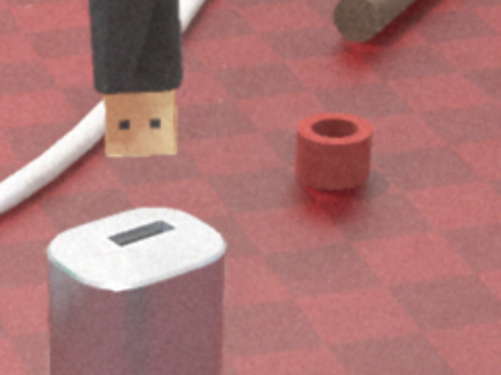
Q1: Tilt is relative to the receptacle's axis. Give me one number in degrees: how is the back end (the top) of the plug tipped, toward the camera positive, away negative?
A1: -5.4°
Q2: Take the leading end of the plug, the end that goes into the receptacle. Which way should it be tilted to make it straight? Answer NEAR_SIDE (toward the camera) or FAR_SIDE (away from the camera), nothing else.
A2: FAR_SIDE
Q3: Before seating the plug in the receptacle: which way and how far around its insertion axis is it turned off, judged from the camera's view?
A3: clockwise 39.1°
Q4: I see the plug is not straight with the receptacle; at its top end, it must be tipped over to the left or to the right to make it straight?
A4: It must be tipped to the right.
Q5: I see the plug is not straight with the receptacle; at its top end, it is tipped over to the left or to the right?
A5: It is tipped to the left.
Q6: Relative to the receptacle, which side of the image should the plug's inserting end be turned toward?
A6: Left
